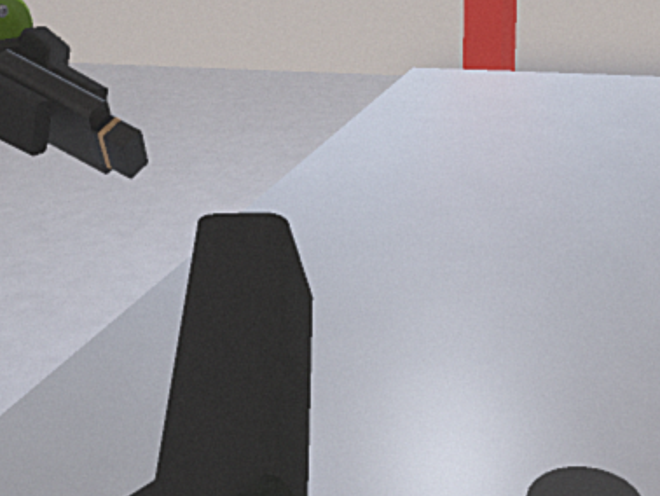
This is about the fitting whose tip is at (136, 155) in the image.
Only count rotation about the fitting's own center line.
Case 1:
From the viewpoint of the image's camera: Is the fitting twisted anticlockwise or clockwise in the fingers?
Anticlockwise
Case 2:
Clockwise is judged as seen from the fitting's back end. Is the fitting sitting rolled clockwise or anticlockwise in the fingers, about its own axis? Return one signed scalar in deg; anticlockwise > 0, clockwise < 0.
-28
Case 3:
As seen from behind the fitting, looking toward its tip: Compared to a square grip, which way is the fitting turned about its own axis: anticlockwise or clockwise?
Clockwise
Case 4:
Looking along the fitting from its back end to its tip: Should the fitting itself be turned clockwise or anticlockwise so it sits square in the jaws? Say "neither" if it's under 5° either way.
Anticlockwise
